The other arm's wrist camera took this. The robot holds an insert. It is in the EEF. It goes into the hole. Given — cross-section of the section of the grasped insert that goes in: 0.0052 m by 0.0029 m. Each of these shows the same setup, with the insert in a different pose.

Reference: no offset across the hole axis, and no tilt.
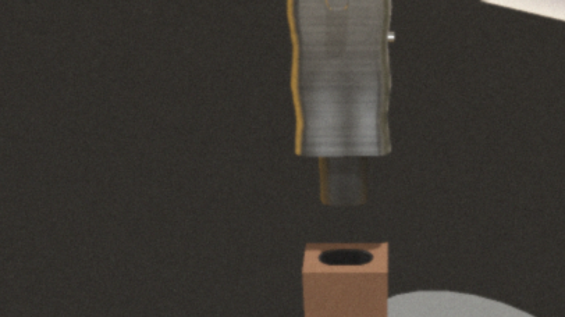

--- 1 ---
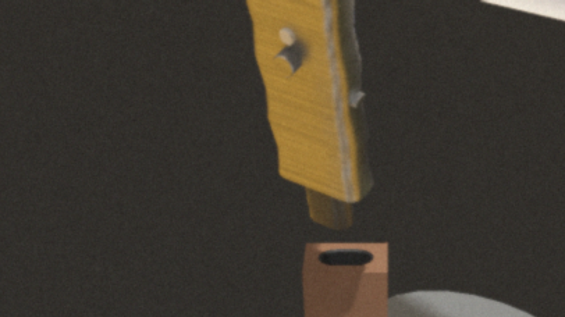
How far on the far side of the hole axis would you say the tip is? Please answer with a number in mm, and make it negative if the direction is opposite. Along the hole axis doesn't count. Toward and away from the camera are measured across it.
-2.7

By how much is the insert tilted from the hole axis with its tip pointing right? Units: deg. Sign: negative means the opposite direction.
5
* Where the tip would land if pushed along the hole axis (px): (334, 268)
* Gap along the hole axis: 6.2 mm

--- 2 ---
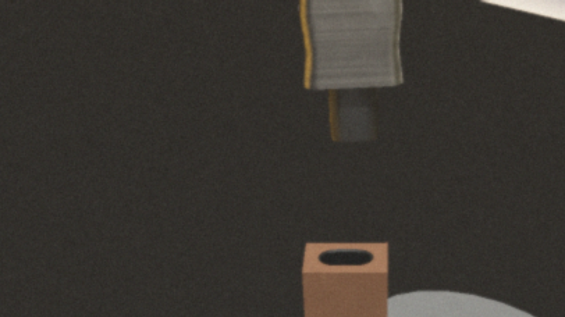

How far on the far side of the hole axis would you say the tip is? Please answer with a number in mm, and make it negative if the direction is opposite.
1.5

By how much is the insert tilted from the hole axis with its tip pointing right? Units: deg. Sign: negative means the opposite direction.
1
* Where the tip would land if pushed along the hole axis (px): (357, 251)
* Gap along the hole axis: 13.6 mm

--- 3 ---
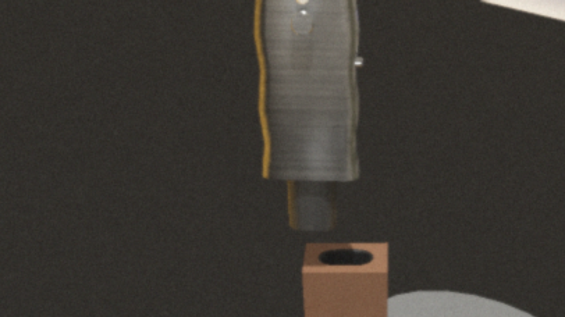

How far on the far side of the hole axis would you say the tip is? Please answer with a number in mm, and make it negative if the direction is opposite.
-2.1

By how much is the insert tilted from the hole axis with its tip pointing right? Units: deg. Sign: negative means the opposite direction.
-1
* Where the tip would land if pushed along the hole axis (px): (315, 267)
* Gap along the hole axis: 5.1 mm

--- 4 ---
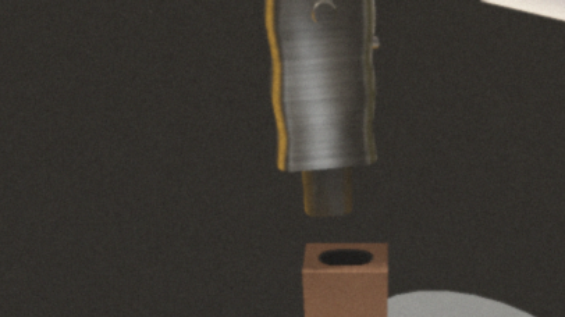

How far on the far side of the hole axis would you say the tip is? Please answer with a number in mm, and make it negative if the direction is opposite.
-3.8

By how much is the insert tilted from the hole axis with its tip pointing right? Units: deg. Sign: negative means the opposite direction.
0
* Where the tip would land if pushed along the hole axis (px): (331, 273)
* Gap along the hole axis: 7.6 mm

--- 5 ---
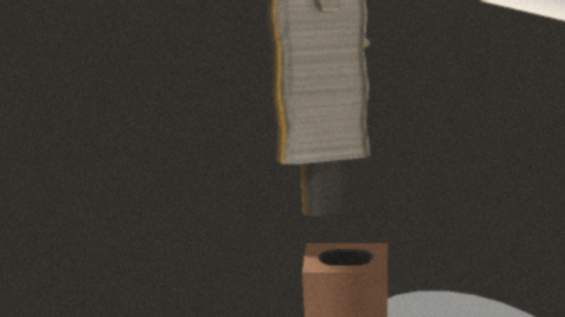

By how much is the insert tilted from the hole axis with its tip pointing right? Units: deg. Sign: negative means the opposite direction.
0
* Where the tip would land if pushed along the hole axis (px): (327, 257)
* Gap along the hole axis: 5.6 mm

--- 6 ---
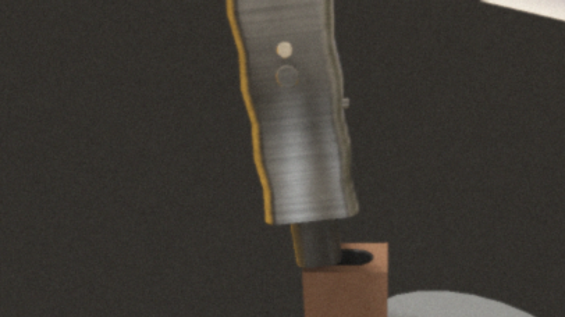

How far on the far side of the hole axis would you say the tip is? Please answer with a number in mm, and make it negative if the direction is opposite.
-1.5

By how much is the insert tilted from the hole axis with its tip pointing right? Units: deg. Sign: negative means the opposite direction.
6
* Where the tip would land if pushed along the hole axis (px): (320, 264)
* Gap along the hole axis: 0.4 mm

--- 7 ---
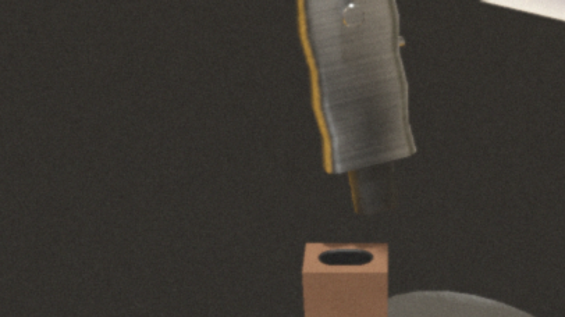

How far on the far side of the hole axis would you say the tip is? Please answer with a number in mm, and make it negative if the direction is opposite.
2.3

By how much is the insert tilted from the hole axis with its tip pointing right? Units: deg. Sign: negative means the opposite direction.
8
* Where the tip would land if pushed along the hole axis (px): (377, 247)
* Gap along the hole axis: 5.1 mm
